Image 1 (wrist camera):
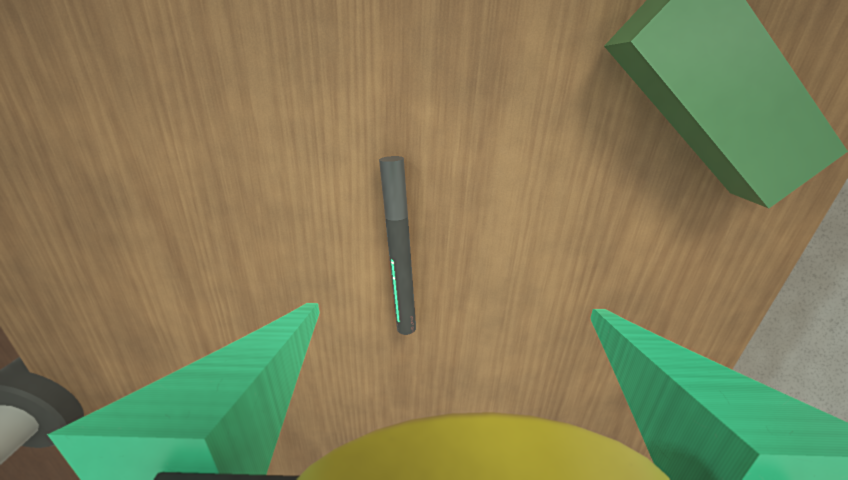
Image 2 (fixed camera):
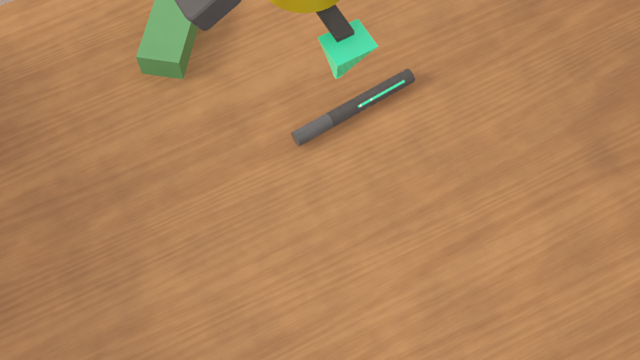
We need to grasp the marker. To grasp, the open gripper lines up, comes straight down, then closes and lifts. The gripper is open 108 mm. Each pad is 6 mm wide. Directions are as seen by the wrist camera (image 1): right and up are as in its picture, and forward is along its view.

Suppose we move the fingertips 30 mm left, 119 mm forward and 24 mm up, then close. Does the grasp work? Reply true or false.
true
